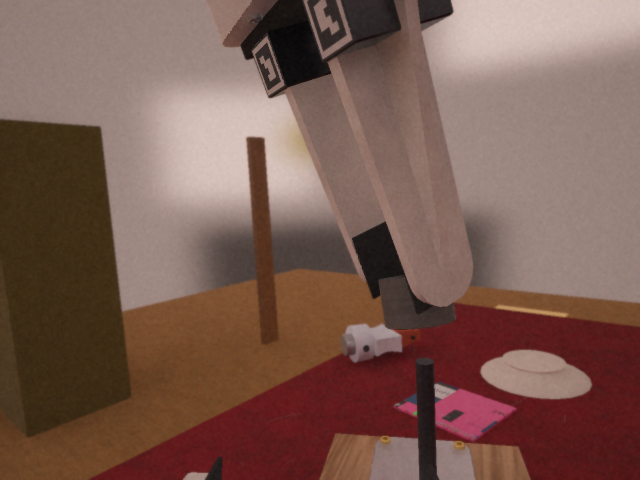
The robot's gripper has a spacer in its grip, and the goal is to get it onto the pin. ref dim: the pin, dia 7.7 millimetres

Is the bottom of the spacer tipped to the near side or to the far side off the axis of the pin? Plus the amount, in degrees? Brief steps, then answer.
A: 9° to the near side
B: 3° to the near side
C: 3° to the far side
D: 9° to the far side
If it were straight, the spacer would be seen about 73° from end-on
It's seen about 82° from end-on
Its upper end leans 82 - 73 = 9° to the far side, so its bottom points to the near side
Answer: A
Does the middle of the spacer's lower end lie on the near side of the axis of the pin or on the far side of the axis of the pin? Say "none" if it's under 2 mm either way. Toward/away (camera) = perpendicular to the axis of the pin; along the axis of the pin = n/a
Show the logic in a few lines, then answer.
Bottom at (420, 323), pin at (424, 361)
Gap along the axis ≈ 28.7 mm
Pushed straight on, it lands at (422, 403)
Its miss has a component of 42.0 px to the near side
Scale that way ≈ 1.1 px/mm
Offset = 42.0 / 1.1 = 38.2 mm
Answer: near side
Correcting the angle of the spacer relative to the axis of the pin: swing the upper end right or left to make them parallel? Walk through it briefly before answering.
Bottom at (420, 323)
10 mm back along its center line: (415, 293)
If it were straight, that would be at (419, 294)
The difference has a component of 3.7 px left
At about 3.04 px/mm, that's 3.7 / 3.04 = 1.2 mm
Its upper end leans asin(1.2 / 10) = 7° that way, so its bottom points right
Answer: right
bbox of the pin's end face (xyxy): [415, 357, 433, 364]
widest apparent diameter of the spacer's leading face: 71 px
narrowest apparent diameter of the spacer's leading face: 11 px
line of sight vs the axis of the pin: 68°
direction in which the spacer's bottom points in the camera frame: [0.14, 0.99, -0.05]
